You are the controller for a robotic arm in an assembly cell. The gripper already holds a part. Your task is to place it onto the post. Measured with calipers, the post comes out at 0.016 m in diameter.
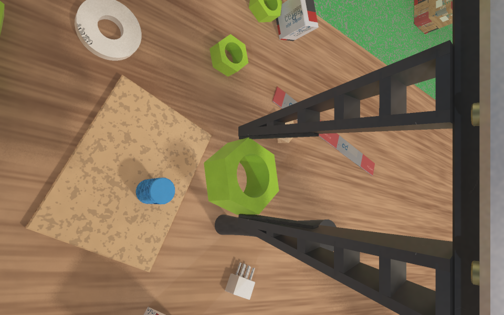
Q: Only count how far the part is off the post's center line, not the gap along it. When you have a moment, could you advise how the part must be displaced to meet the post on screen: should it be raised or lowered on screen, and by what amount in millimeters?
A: Lowered, 3.7 mm
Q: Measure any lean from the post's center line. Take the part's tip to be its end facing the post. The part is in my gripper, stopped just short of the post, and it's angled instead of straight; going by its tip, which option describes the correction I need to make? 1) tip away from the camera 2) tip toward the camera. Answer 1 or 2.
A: 1
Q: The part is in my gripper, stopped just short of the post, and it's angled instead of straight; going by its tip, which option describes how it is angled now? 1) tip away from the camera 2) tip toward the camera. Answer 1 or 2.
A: 2
